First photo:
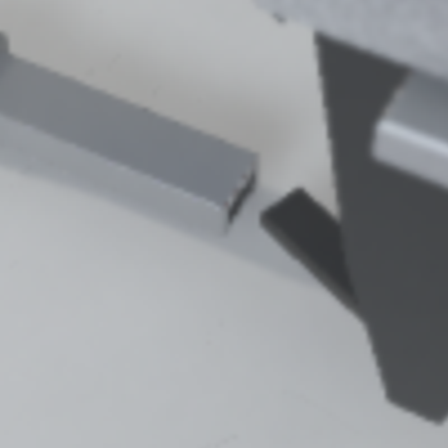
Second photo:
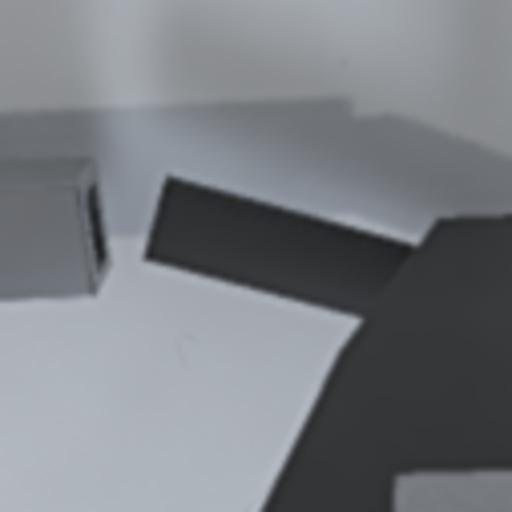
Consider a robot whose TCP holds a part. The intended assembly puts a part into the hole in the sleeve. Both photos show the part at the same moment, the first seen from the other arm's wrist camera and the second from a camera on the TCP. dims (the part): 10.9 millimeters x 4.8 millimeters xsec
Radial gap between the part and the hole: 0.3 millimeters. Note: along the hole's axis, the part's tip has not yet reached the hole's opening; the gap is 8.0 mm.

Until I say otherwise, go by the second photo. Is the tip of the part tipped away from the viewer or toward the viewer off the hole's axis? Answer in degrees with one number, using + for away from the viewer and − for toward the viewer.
-12

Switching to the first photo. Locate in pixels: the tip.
x=280, y=205

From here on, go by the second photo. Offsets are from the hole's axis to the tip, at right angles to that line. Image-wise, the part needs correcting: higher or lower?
Lower

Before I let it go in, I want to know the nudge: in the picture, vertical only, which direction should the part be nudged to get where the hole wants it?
Down

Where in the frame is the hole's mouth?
x=96, y=227

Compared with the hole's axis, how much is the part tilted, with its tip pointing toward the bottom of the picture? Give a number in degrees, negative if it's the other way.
-18

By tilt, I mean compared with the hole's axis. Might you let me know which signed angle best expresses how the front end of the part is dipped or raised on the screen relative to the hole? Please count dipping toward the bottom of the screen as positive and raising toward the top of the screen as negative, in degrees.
-18°

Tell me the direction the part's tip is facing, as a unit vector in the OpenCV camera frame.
[-0.95, -0.28, -0.14]

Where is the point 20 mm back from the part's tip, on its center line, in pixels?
x=300, y=257

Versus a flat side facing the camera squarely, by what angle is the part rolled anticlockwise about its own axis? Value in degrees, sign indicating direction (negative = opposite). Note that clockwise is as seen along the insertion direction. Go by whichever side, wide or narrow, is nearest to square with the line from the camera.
26

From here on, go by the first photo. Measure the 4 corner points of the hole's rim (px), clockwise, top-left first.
x=255, y=169, x=254, y=185, x=229, y=224, x=229, y=208

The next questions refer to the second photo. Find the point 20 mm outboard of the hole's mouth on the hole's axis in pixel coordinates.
x=246, y=220

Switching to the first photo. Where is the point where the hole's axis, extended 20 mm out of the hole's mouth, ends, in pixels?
x=330, y=233

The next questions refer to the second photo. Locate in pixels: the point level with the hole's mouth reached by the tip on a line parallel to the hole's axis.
x=94, y=219

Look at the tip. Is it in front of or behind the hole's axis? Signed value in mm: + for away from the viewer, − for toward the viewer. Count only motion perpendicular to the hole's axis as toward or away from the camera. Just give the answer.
-1

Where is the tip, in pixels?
x=154, y=217

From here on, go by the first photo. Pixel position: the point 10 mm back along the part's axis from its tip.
x=313, y=236

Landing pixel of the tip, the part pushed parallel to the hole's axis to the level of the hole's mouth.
x=245, y=190

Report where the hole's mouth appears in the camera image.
x=242, y=196
